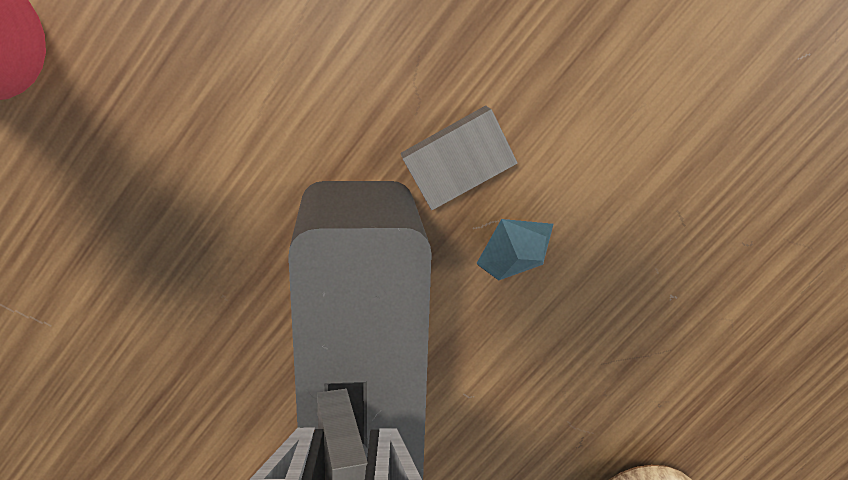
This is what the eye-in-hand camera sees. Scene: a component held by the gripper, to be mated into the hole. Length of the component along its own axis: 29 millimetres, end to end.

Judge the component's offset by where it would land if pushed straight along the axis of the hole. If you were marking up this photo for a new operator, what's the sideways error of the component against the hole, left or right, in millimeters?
Left, 3.5 mm
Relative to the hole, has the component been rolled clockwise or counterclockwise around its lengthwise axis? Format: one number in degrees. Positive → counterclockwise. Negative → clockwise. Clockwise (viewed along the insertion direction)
0
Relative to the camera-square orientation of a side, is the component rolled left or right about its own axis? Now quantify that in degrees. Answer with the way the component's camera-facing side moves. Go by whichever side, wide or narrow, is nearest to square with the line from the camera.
right, 9°
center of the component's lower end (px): (332, 419)
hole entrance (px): (346, 416)
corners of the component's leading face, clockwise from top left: (316, 392), (346, 388), (347, 445), (319, 449)
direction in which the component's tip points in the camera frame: [-0.28, -0.34, 0.90]
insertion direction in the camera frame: [-0.12, -0.35, 0.93]
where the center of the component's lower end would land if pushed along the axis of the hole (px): (332, 417)
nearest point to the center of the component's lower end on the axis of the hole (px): (346, 418)
